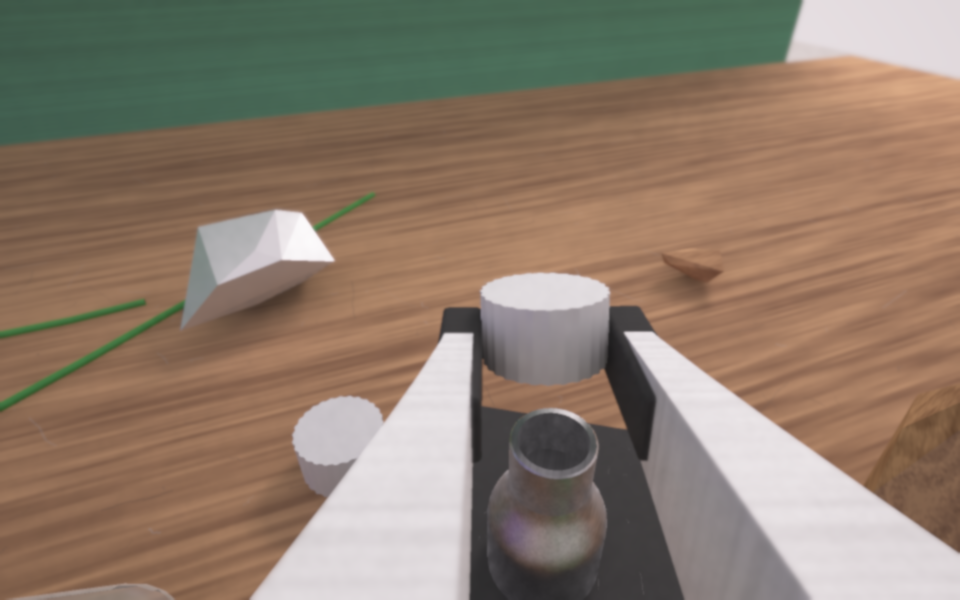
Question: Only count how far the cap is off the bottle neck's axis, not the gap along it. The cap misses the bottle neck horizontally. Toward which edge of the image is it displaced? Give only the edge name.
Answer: left
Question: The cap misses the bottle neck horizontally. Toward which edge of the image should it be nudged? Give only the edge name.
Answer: right
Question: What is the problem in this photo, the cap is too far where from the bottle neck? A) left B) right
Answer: A
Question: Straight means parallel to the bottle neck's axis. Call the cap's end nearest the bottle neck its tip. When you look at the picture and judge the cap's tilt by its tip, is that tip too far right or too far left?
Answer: The tip is too far right.
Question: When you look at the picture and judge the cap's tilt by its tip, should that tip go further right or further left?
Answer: The tip should go further left.
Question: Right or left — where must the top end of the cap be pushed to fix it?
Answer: It must be pushed to the right.
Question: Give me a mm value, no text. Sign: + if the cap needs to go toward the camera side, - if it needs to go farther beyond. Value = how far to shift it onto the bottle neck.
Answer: 10
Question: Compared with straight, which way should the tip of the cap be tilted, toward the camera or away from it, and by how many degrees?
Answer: Away from the camera, 17°
